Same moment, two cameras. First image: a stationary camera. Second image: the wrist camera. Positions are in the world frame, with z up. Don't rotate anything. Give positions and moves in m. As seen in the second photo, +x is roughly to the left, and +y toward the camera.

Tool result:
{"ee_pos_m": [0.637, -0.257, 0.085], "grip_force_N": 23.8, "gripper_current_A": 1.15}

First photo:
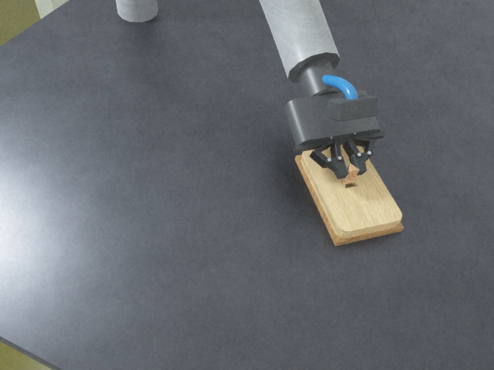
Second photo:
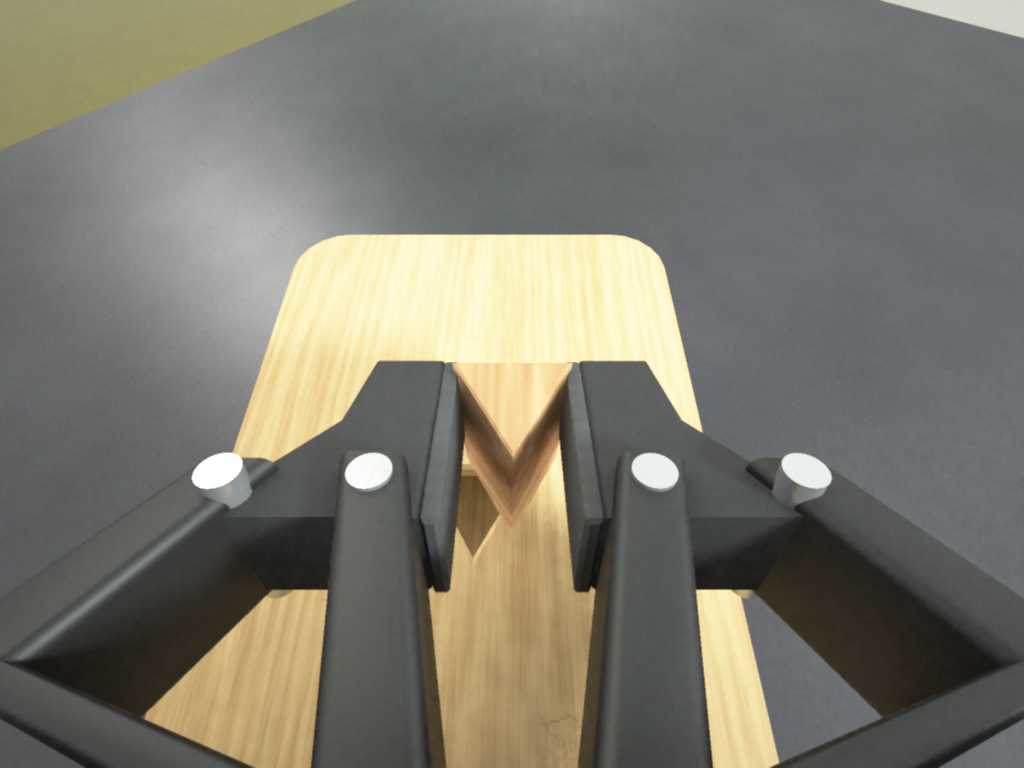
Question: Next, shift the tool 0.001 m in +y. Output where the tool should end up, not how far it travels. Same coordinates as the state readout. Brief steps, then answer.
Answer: Now at [0.637, -0.257, 0.085]
Move by [0.000, 0.001, 0.000]
x: 0.637 + 0.000 = 0.637
y: -0.257 + 0.001 = -0.256
z: 0.085 + 0.000 = 0.085
So: [0.637, -0.256, 0.085]
